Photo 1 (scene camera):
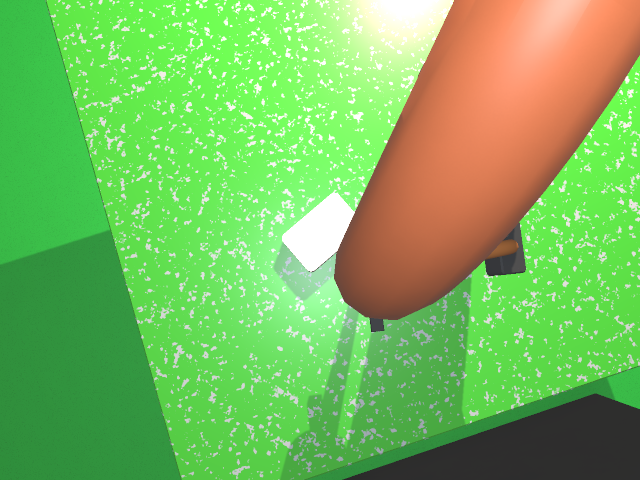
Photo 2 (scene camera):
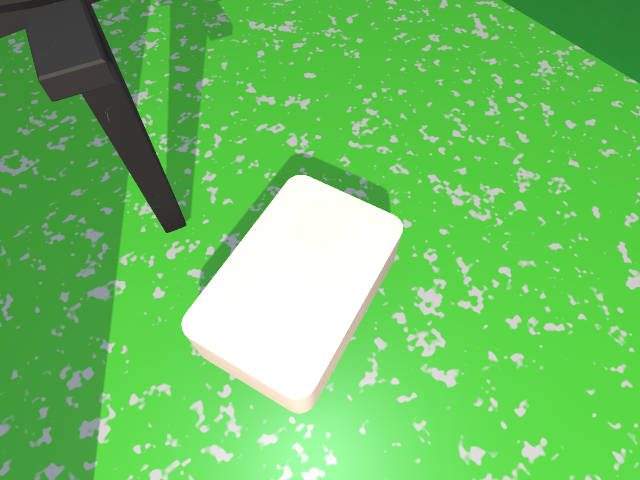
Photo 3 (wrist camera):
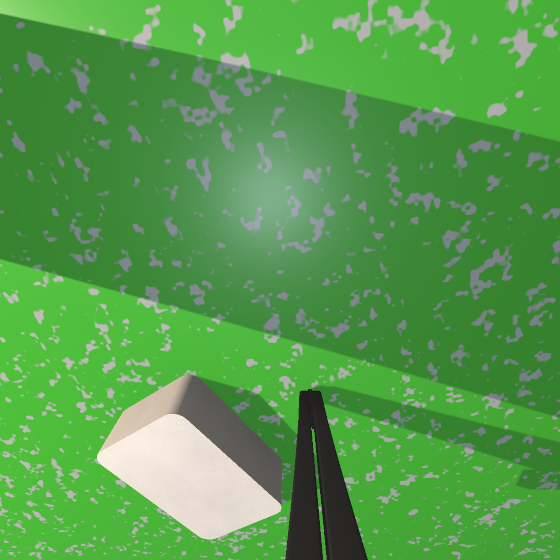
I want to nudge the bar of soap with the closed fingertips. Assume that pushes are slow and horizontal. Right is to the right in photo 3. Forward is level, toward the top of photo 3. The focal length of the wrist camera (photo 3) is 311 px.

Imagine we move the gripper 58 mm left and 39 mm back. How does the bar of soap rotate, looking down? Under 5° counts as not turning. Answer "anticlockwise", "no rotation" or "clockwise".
no rotation

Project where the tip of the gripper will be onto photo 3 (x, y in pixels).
[207, 446]
